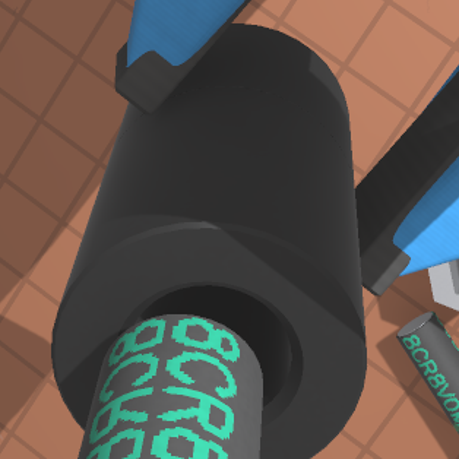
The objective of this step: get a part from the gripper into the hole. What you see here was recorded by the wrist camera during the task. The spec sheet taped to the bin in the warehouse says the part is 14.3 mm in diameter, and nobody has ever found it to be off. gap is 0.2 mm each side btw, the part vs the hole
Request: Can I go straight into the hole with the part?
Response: Not yet. Shift the part 2.1 mm right and 0.8 mm towards the camera. Then push it straight in.
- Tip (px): [182, 380]
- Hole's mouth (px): [208, 363]
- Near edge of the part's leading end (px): [191, 312]
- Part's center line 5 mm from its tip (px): [176, 418]
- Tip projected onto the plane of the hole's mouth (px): [184, 367]
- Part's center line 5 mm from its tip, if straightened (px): [176, 418]
